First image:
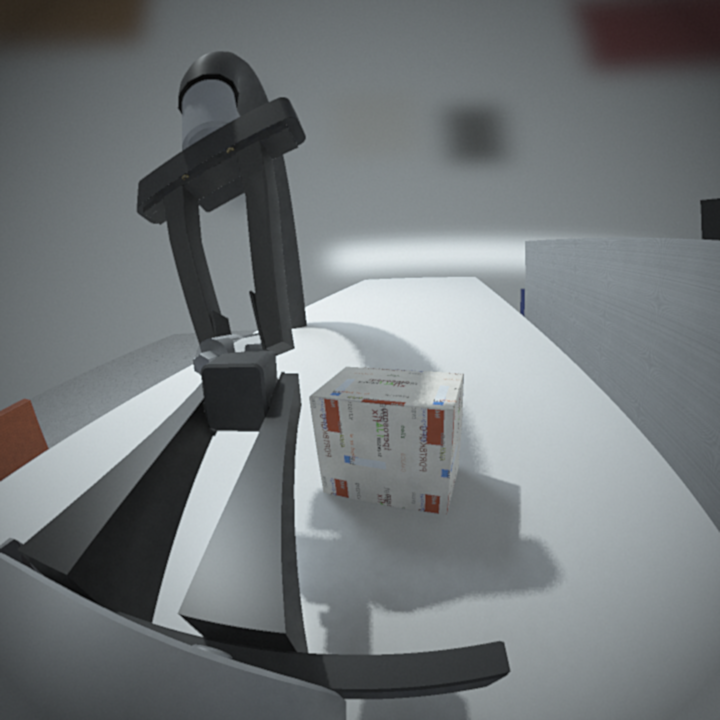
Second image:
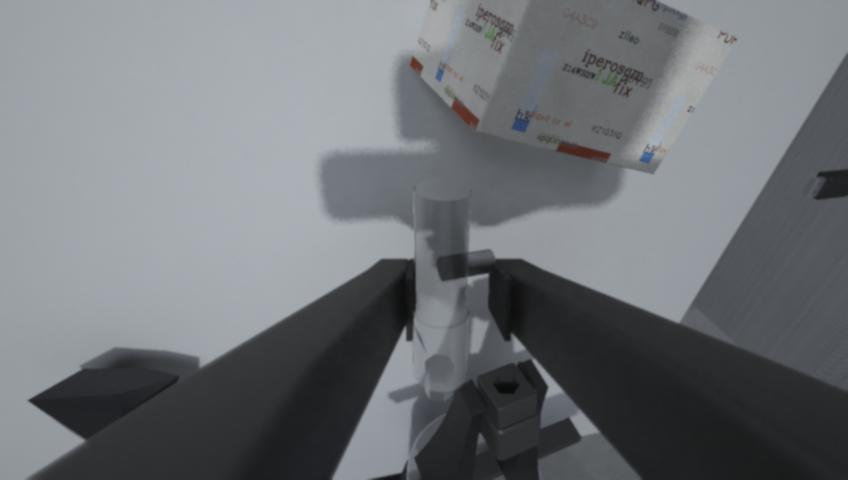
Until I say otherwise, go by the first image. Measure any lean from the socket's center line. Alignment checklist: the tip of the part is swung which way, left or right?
left

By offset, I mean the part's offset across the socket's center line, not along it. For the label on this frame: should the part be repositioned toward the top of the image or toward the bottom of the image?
Bottom

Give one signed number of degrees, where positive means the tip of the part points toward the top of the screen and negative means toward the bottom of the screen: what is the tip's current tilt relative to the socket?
4.1

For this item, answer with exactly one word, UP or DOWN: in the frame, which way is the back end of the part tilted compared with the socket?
DOWN

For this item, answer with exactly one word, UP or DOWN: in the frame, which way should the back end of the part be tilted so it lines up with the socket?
UP

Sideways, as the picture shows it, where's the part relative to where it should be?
Too far left

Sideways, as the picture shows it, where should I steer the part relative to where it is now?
Further right

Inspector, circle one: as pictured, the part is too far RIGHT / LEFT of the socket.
Left
